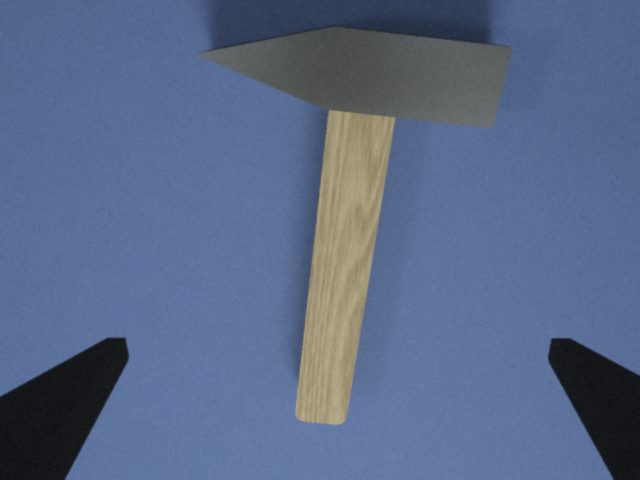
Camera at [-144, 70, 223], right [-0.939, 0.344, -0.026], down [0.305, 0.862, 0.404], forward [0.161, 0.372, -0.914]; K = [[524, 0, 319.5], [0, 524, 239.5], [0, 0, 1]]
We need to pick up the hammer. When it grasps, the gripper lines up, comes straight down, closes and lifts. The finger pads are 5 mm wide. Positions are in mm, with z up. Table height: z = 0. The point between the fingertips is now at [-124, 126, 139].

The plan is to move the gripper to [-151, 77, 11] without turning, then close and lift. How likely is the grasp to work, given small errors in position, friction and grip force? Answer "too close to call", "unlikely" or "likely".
unlikely

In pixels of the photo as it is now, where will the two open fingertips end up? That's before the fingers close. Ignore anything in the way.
[250, 21] and [468, 18]

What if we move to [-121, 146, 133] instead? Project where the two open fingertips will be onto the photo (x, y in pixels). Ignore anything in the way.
[170, 404] and [541, 406]
